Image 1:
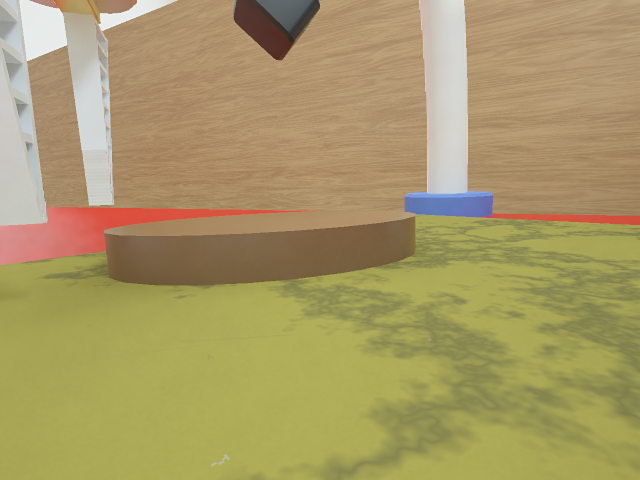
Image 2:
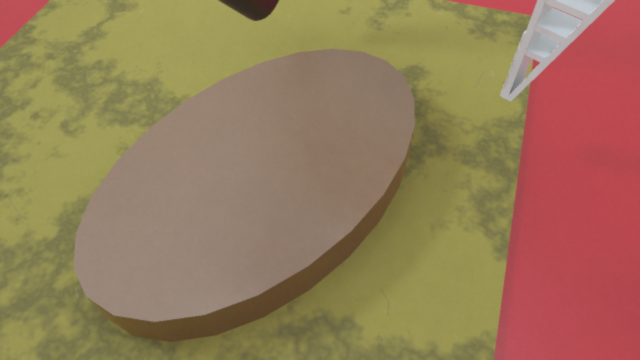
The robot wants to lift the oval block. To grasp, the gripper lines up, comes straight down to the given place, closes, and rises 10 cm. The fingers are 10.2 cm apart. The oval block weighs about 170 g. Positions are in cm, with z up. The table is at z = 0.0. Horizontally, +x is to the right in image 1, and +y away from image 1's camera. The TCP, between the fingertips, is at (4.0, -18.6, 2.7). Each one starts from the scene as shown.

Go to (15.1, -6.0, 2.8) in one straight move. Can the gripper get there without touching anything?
Yes.

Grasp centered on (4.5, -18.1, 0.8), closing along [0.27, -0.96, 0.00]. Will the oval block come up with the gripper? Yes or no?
No

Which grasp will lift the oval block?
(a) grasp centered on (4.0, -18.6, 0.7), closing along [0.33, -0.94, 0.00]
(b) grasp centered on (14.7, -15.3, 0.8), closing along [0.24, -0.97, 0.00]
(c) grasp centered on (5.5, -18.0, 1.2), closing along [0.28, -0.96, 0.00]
(b)

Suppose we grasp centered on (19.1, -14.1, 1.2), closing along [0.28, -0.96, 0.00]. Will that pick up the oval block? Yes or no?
No

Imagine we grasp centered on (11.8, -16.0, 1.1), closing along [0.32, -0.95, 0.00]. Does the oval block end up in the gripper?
Yes.

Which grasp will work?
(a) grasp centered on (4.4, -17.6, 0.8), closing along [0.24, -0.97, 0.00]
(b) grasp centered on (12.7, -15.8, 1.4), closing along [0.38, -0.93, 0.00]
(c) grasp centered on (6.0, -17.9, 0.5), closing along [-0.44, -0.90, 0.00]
(b)

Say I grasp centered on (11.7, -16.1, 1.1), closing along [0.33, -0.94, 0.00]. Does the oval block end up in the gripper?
Yes

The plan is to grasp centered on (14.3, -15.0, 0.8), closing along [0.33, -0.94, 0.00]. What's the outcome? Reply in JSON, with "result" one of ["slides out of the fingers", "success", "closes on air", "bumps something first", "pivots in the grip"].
{"result": "success"}

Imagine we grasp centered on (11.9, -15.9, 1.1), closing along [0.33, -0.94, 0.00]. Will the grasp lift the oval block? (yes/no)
yes
